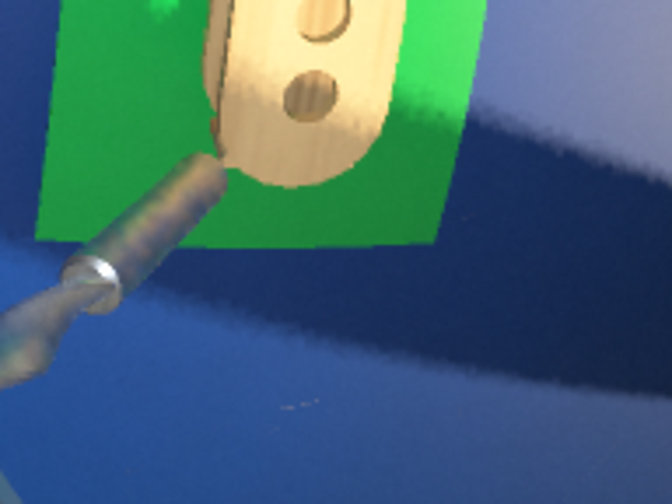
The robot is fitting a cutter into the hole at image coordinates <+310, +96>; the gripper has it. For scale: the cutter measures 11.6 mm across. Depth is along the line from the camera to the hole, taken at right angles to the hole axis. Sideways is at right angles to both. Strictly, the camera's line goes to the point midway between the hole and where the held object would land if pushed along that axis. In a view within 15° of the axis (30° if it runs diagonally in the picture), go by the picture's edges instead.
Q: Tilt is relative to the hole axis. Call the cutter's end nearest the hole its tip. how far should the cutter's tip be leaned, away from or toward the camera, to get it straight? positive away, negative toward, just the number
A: -15°
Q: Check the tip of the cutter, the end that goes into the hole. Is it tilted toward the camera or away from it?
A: Away from it
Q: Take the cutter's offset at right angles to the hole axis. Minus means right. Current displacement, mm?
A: 26.3 mm
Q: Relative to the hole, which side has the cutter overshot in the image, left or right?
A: Left
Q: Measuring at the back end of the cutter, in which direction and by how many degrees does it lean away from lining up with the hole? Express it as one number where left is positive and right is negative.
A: +26°
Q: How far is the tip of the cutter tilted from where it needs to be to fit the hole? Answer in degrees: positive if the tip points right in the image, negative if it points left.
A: +26°
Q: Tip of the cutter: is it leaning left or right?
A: Right.
